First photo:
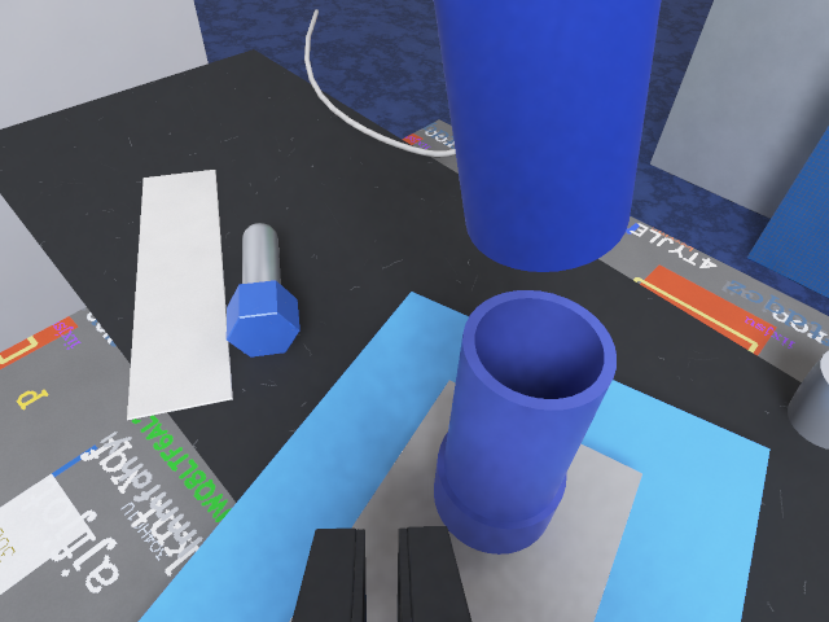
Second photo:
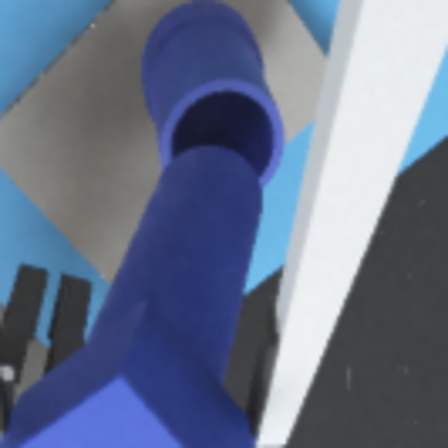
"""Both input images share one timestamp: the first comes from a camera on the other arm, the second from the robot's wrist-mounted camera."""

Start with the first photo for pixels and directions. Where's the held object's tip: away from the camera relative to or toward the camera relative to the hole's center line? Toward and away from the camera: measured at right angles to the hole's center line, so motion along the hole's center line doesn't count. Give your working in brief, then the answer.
The first photo: tip at (545, 213), hole at (538, 344)
The second photo: tip at (207, 203), hole at (221, 147)
Let g be the gap along the axis, d the offset away from the first photo's camera, and s the offset to the right in the first photo
s ≈ -5.8 mm
In the first photo it looks 22.5 mm out along the axis: 0.66 g + 0.75 d + 0.02 s = 22.5
In the second photo it looks 11.4 mm out along the axis: 0.34 g - 0.5 d + 0.8 s = 11.4
Solving: g = 39.9 mm, d = -5.0 mm
Final answer: Toward

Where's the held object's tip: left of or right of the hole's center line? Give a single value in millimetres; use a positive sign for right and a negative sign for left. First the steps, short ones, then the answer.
Tip at (545, 213), hole at (538, 344)
Gap along the axis ≈ 39.8 mm
Pushed straight in, it lands at (509, 353)
Its miss has a component of 26.0 px left
Scale that way ≈ 4.44 px/mm
Offset = 26.0 / 4.44 = 5.9 mm
Final answer: -5.9

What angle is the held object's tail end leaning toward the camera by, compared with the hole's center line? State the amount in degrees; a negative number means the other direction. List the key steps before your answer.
If it were straight, the held object would be seen about 54° from end-on
It's seen about 48° from end-on
Its tail end leans 54 - 48 = 6° toward the camera, so its tip points away from the camera
Final answer: 6

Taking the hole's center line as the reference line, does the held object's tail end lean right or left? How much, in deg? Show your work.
Tip at (545, 213)
30 mm back along its center line: (544, 47)
If it were straight, that would be at (589, 40)
The difference has a component of 40.1 px left
At about 7.33 px/mm, that's 40.1 / 7.33 = 5.5 mm
Its tail end leans asin(5.5 / 30) = 11° that way, so its tip points right
Final answer: Left, 11°
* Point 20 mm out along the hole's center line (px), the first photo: (557, 283)
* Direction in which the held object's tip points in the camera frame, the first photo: [0.17, 0.63, 0.76]
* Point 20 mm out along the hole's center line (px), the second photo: (229, 173)
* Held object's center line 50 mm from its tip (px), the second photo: (180, 286)
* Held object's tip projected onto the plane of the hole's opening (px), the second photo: (195, 148)
